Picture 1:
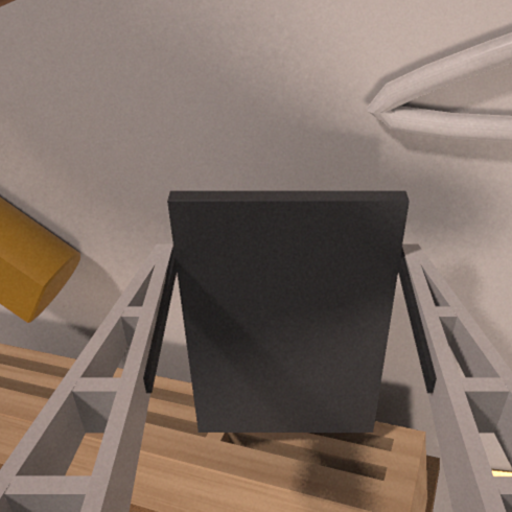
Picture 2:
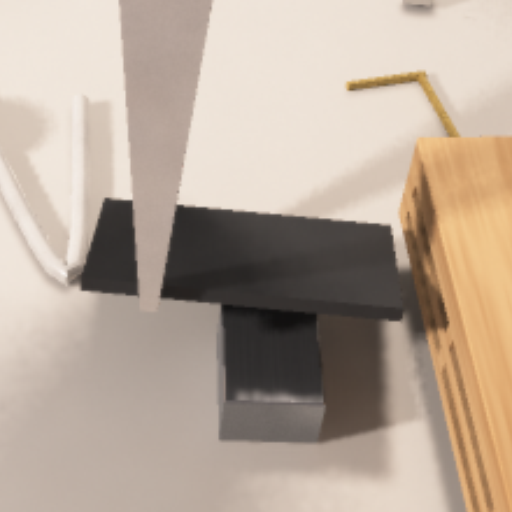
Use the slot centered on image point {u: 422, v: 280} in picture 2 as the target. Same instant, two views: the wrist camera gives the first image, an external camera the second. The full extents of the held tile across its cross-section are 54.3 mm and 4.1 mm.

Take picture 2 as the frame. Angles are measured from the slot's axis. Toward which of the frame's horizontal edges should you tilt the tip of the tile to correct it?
Toward the top edge
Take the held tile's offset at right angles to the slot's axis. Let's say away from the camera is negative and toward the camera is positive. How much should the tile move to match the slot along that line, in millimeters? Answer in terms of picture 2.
-9.0 mm
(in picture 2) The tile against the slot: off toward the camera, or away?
toward the camera
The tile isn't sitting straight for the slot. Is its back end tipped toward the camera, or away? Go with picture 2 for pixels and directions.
Away
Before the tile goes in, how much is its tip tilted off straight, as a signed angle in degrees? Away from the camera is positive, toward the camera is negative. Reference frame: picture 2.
-6°
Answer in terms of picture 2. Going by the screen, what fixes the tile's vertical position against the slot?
Bring it lower
